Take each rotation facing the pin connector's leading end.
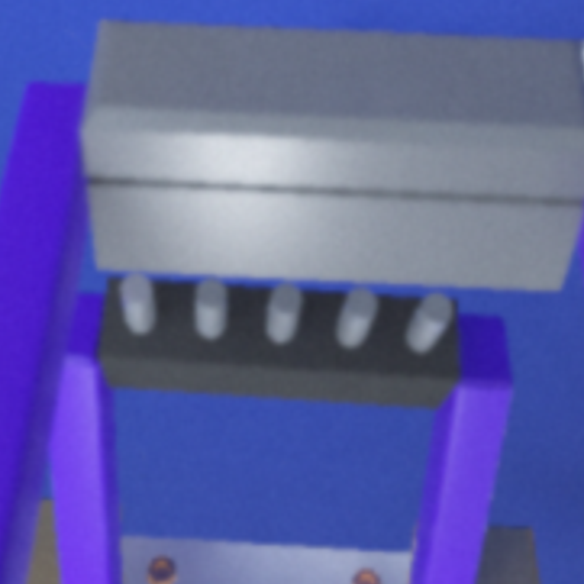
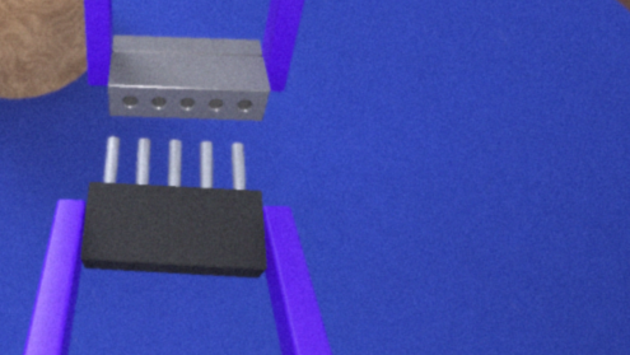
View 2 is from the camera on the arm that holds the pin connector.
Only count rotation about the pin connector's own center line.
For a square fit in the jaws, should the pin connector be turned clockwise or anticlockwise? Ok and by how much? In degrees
0 deg
